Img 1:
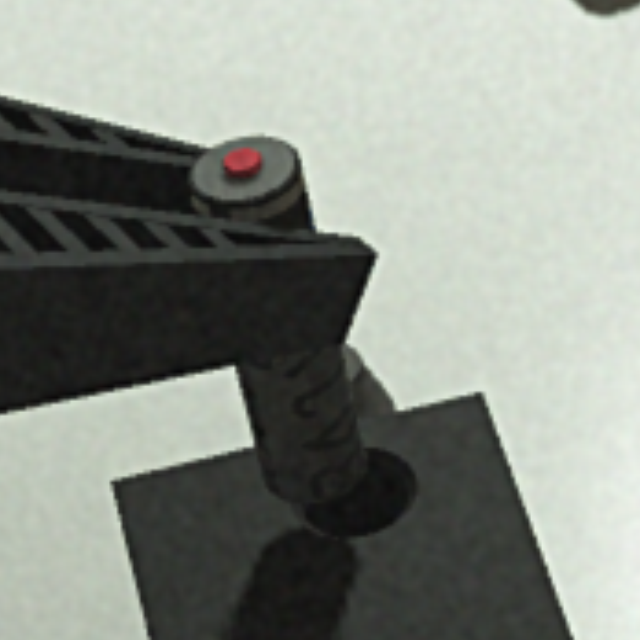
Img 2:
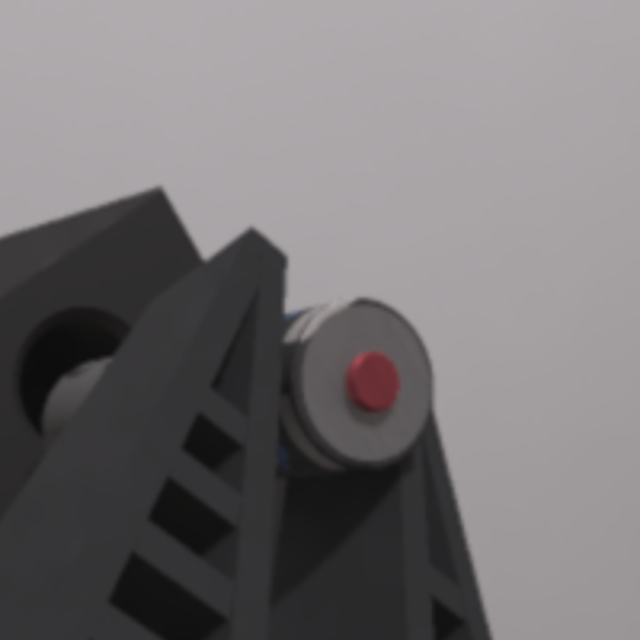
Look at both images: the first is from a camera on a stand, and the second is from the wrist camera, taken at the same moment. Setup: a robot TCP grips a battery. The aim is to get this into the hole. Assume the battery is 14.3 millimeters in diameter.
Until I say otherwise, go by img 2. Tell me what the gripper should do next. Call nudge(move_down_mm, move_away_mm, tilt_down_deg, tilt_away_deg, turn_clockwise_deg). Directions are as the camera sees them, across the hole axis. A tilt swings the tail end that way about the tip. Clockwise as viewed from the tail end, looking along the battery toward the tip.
nudge(-4.9, 2.9, 2, 3, 0)
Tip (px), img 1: (315, 470)
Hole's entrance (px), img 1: (353, 491)
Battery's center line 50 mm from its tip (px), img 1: (243, 167)
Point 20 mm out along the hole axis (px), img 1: (333, 385)
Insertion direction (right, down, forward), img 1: [0.06, 0.64, 0.77]
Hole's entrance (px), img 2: (86, 384)
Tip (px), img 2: (103, 427)
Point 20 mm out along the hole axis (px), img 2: (177, 372)
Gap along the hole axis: 8.5 mm
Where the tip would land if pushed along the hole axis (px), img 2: (67, 431)
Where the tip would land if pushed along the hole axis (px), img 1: (324, 514)
